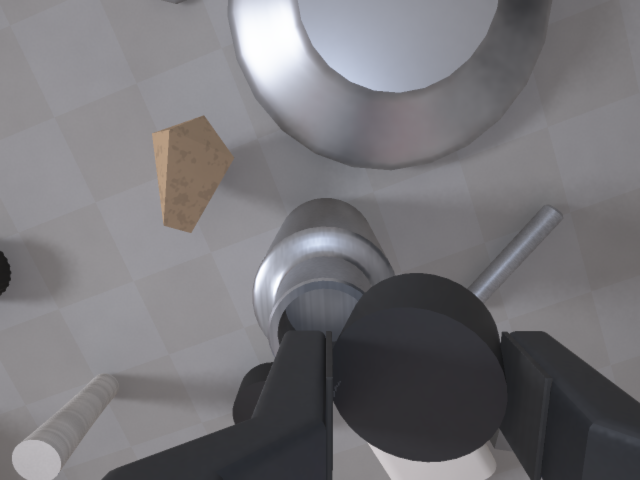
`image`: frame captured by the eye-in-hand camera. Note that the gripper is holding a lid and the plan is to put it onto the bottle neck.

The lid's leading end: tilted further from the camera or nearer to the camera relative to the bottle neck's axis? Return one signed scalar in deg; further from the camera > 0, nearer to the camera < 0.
-1
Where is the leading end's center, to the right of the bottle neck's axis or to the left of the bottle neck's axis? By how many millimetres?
Right, 19.0 mm
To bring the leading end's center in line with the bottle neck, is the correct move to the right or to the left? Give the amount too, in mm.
Left, 19.0 mm
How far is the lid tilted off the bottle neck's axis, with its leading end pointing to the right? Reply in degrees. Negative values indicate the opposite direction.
17
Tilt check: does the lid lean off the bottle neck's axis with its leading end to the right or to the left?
Right
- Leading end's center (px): (420, 341)
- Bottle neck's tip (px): (325, 334)
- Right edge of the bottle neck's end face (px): (380, 322)
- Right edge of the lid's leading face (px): (499, 336)
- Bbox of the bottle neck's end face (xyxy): [269, 280, 380, 384]
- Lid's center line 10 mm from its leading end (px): (415, 369)
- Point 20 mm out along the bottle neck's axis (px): (325, 381)
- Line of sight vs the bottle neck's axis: 24°
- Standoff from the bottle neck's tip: 7.7 mm
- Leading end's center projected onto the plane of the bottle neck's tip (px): (413, 326)
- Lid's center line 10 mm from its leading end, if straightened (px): (432, 366)
